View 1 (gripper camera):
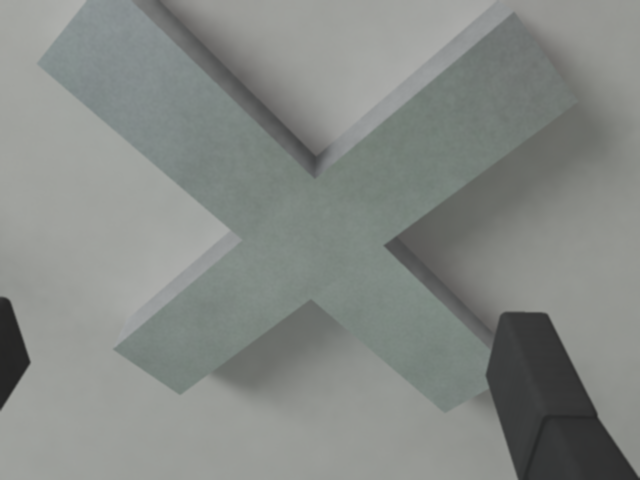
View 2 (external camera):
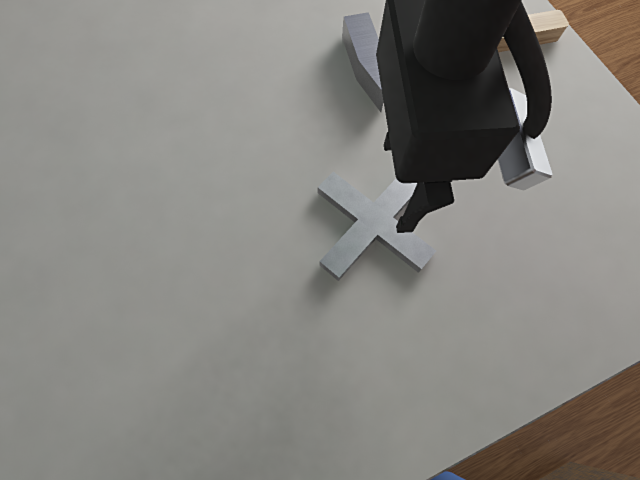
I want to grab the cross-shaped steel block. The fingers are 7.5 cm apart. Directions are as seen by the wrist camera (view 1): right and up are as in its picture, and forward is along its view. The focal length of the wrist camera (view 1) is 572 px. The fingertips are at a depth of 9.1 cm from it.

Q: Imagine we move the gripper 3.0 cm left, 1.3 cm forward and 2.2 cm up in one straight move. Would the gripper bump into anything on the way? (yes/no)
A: no

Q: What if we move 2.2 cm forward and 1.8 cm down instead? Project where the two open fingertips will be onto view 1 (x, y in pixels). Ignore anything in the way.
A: (79, 404) and (458, 415)

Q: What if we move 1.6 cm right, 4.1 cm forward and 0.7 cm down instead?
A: (183, 332) and (506, 342)

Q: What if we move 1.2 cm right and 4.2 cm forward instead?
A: (167, 302) and (487, 311)

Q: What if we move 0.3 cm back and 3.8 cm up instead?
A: (12, 91) and (497, 105)
